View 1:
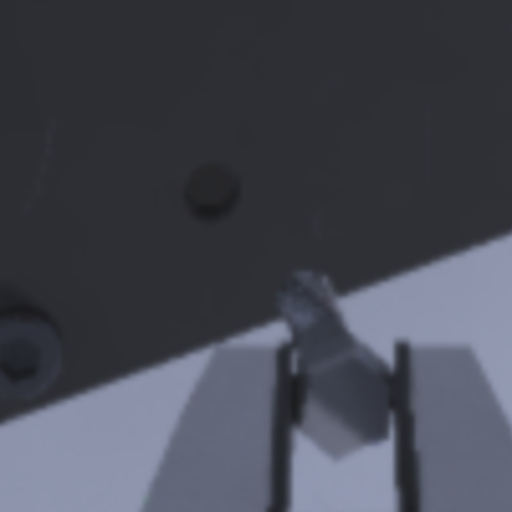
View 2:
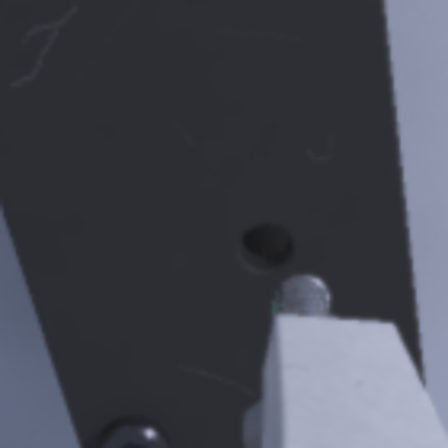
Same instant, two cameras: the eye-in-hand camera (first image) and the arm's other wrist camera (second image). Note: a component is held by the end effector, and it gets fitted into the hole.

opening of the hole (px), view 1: (210, 191)
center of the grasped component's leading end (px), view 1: (305, 296)
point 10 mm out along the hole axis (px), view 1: (211, 237)
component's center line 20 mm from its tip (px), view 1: (346, 404)
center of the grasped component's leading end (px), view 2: (301, 299)
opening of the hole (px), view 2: (265, 249)
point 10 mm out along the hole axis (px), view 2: (268, 312)
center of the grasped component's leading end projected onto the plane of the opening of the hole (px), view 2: (292, 177)
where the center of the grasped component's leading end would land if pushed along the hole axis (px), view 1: (292, 203)
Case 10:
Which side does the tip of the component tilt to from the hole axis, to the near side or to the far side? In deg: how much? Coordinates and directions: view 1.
far side, 3°
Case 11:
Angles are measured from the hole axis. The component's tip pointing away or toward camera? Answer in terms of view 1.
away
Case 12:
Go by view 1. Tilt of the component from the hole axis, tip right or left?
left
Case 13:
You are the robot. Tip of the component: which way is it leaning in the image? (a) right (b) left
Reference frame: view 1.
b
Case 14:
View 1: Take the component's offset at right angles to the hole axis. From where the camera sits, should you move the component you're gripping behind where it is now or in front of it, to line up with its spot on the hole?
In front
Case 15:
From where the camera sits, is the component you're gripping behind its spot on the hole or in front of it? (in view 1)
Behind
